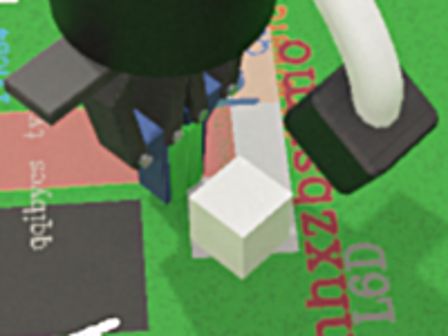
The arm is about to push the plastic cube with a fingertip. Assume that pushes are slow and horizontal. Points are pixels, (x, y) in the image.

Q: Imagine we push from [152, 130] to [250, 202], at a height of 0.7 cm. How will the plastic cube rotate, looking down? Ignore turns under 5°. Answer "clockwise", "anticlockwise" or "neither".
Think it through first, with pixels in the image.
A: In the image, it goes mostly right.
The center of mass is at [240, 217]. Projected to the push's height, it's at [240, 226].
The push's line passes above the center of mass.
Pushing right, above the center of mass, turns it clockwise.
Answer: clockwise
